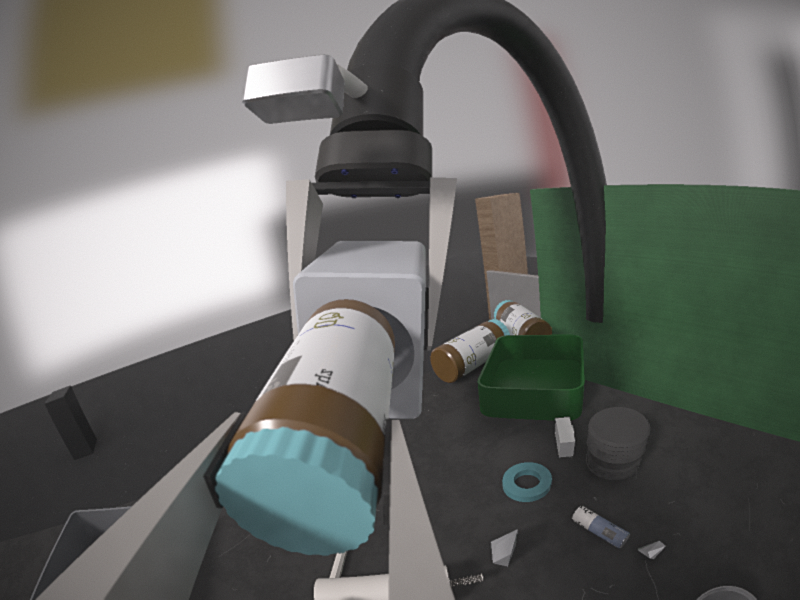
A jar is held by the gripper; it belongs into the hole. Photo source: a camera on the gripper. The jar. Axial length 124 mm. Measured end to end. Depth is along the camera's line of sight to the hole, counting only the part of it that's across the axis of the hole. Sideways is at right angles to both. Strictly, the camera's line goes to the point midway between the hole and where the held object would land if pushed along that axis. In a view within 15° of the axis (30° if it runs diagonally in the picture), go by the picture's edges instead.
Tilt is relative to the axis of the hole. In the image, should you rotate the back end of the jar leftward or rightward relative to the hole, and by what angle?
Leftward, 2°

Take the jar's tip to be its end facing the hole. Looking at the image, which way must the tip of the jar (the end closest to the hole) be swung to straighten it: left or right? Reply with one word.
right

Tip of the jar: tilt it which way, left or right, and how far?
2° to the right

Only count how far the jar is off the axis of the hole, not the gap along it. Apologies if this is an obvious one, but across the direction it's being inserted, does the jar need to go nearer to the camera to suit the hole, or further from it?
further

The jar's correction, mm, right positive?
10 mm

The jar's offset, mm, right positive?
-10 mm

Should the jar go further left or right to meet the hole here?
right
